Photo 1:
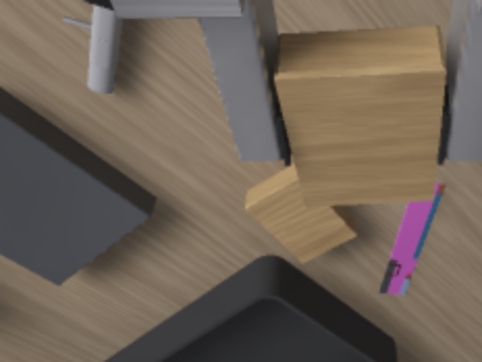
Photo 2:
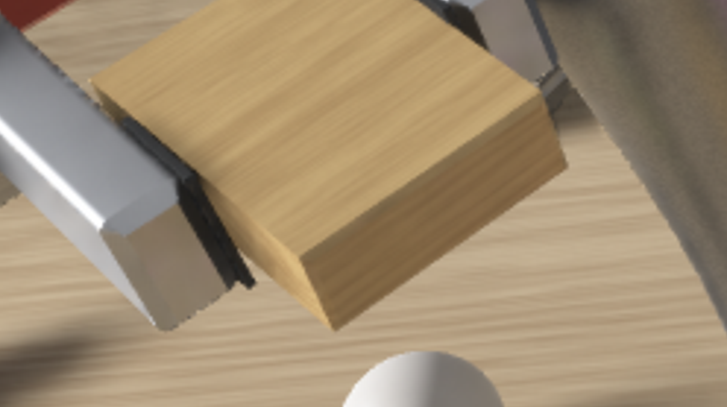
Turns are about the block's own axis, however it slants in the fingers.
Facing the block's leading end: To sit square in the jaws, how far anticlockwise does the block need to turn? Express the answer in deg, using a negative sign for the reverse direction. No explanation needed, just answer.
1.8
